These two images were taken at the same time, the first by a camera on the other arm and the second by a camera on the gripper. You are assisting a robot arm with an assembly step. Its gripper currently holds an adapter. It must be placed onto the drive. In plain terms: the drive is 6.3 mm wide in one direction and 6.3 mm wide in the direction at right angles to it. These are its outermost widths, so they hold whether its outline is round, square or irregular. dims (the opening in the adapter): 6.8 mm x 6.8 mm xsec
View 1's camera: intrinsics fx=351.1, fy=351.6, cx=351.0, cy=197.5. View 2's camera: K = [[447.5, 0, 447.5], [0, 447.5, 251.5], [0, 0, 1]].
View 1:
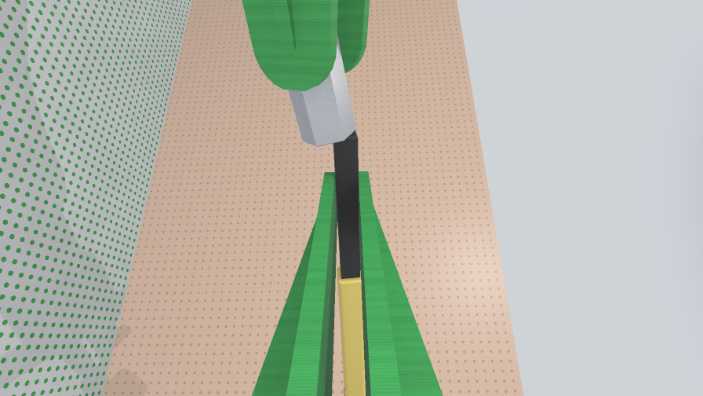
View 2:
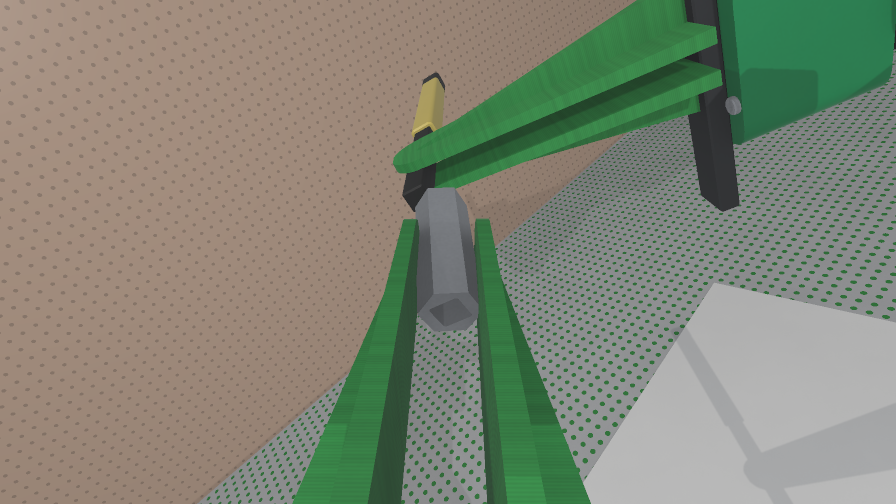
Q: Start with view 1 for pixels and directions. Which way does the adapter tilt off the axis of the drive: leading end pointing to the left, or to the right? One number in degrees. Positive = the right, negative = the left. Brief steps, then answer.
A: Leading end at (329, 135)
10 mm back along its center line: (320, 96)
If it were straight, that would be at (327, 95)
The difference has a component of 7.1 px to the left
At about 4.23 px/mm, that's 7.1 / 4.23 = 1.7 mm
Its rear end leans asin(1.7 / 10) = 10° that way, so its leading end points to the right
=> 10
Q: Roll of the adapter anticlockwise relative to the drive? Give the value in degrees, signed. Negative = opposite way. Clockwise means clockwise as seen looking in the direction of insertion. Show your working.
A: Across its leading end, its midline runs from (304, 141) to (354, 130)
Matched to the drive, that would run from (304, 141) to (354, 130)
So it's rolled about 0°
=> 0
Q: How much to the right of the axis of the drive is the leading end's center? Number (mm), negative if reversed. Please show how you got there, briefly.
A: Leading end at (329, 135), drive at (344, 133)
Gap along the axis ≈ 1.2 mm
Pushed straight on, it lands at (329, 140)
Its miss has a component of 15.3 px to the left
Scale that way ≈ 3.87 px/mm
Offset = 15.3 / 3.87 = 4.0 mm
=> -4.0
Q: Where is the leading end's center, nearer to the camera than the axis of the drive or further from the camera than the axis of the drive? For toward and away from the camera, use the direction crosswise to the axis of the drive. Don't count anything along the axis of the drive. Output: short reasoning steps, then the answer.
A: View 1: leading end at (329, 135), drive at (344, 133)
View 2: leading end at (441, 205), drive at (417, 199)
Let g be the gap along the axis, d the offset away from view 1's camera, and s the offset to the right in view 1
s ≈ -4.0 mm
In view 1 it looks -0.5 mm out along the axis: 0.94 g + 0.33 d + 0.01 s = -0.5
In view 2 it looks 6.3 mm across the axis (right is positive): -0.8 d - 0.59 s = 6.3
Solving: g = 1.2 mm, d = -4.9 mm
=> nearer
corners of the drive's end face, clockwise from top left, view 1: (334, 130), (353, 129), (356, 136), (335, 137)
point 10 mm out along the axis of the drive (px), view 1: (343, 95)
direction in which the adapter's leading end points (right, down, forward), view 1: [0.19, 0.85, 0.49]
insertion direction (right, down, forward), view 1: [0.03, 0.87, 0.50]
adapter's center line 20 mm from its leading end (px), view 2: (445, 257)
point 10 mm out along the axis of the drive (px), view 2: (415, 217)
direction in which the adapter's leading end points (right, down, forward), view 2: [-0.07, -0.67, 0.74]
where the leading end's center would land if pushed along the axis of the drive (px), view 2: (441, 203)
